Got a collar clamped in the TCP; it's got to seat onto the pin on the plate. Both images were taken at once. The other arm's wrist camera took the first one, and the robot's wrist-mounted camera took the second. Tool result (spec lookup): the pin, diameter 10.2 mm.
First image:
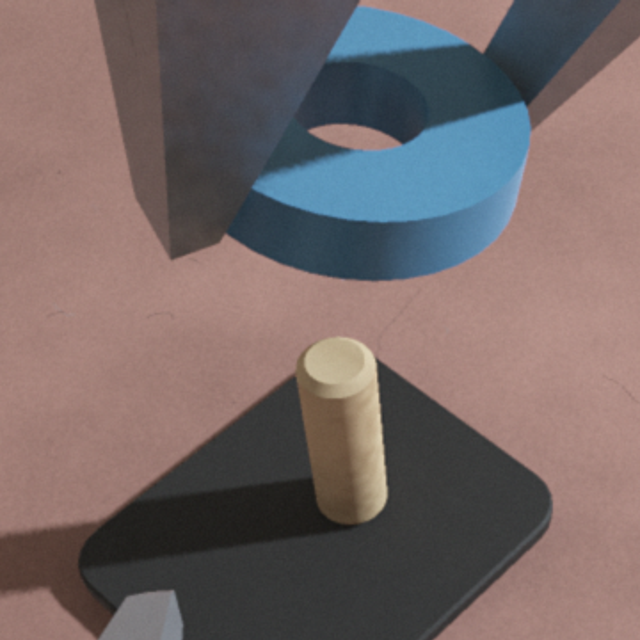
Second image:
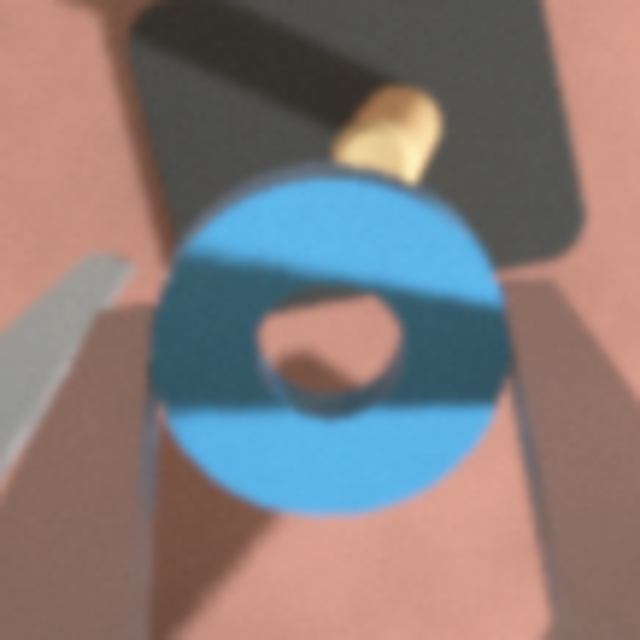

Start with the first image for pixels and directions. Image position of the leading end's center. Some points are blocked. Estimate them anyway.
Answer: [352, 167]

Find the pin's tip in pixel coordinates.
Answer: [334, 360]

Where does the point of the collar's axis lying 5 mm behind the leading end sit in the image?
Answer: [356, 125]

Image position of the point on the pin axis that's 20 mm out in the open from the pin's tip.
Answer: [320, 244]

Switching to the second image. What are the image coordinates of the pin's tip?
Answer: [374, 163]

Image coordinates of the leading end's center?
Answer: [328, 328]

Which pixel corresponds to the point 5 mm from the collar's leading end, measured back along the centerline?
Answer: [329, 345]

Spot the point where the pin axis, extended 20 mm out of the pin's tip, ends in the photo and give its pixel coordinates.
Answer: [352, 197]

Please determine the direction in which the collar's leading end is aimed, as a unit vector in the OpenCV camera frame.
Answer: [-0.02, -0.27, 0.96]

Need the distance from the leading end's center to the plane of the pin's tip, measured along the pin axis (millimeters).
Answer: 38.0 mm

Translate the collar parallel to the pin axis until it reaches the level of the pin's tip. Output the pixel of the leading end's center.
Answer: [374, 239]

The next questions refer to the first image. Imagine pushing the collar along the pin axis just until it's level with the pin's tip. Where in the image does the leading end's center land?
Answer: [374, 408]

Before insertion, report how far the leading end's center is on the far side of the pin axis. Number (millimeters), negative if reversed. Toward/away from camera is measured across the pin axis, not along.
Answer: -8.3

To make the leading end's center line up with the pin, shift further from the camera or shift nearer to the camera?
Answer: further

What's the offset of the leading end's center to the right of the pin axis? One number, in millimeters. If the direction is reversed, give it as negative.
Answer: +4.2

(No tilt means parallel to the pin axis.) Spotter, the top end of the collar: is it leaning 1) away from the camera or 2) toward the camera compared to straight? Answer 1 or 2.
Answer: 1

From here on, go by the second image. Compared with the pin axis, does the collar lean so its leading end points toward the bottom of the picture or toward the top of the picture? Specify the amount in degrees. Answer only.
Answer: up, 2°

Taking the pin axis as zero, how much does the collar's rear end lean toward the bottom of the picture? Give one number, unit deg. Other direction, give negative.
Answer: +2

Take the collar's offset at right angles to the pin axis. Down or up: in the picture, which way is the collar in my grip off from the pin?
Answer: down

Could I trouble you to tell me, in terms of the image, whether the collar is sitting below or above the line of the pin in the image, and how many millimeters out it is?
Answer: Below, 9.3 mm
